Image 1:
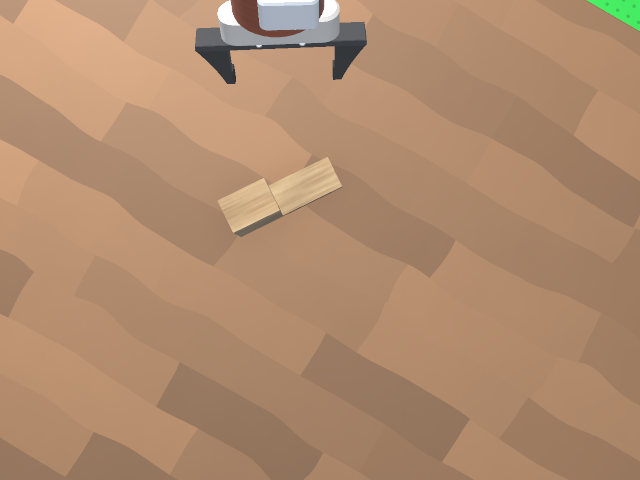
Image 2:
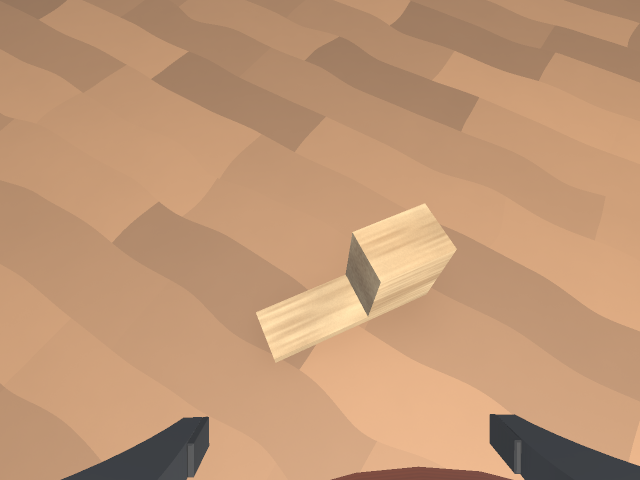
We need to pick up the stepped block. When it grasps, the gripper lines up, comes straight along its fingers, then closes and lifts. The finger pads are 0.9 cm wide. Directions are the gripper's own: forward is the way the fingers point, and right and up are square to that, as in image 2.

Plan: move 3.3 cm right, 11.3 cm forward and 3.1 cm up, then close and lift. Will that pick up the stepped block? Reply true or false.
false

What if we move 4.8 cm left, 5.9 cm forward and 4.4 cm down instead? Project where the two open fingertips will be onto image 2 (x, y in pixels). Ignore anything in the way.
(137, 463) and (323, 461)

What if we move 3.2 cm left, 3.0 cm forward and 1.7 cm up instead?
(143, 346) and (368, 344)

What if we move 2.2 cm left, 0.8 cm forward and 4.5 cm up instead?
(142, 274) and (406, 273)

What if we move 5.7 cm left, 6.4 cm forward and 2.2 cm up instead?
(120, 312) and (302, 311)

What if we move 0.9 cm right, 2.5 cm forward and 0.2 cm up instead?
(252, 389) and (481, 387)

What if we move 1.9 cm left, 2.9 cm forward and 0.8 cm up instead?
(177, 370) and (402, 368)
